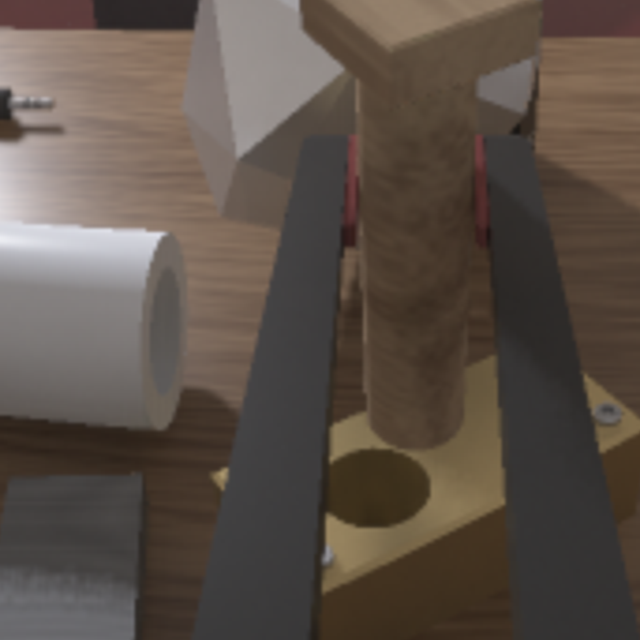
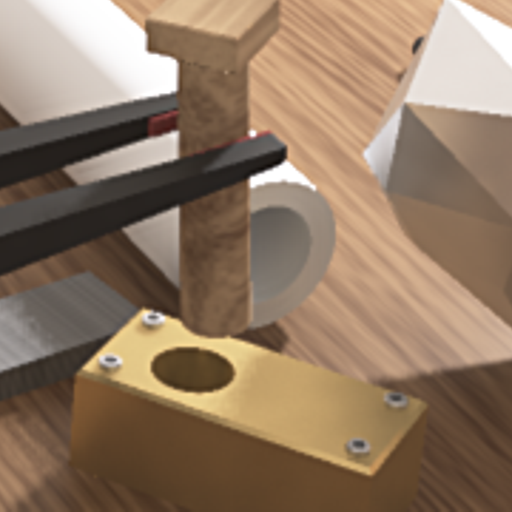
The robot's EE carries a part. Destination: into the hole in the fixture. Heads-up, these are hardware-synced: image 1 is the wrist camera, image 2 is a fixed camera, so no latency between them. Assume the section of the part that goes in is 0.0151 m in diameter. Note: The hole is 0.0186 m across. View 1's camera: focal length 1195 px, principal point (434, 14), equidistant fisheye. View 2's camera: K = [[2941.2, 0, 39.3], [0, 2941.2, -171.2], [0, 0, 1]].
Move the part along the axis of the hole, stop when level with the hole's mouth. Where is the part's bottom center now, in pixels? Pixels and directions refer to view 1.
(415, 486)

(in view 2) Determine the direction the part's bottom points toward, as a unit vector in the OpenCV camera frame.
[0.03, 0.91, 0.42]

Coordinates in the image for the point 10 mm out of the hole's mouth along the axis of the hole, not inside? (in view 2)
(196, 329)

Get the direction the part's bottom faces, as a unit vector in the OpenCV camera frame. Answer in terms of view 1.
[-0.01, 0.87, 0.50]

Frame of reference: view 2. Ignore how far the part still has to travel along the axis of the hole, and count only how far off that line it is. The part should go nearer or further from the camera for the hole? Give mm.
Further, 5.5 mm.

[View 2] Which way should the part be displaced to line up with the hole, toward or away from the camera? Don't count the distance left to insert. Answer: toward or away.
away

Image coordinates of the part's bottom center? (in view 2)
(215, 318)

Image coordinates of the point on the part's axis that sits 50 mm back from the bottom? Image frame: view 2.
(213, 114)

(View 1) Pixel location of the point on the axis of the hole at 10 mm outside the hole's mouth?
(372, 444)

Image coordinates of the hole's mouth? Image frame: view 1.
(374, 487)

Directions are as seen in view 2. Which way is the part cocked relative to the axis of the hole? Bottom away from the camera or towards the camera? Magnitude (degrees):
Away, 3°

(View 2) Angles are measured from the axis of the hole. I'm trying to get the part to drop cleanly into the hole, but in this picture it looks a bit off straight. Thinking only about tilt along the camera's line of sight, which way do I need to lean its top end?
Away from the camera

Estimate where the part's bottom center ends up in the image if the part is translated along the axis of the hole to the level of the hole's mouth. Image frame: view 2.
(209, 385)

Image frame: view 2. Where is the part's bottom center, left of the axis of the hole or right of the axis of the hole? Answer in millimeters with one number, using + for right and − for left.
3.9

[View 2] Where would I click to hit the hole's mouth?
(192, 369)

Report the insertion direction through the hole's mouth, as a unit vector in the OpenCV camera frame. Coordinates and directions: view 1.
[-0.01, 0.91, 0.41]

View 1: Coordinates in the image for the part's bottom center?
(415, 413)
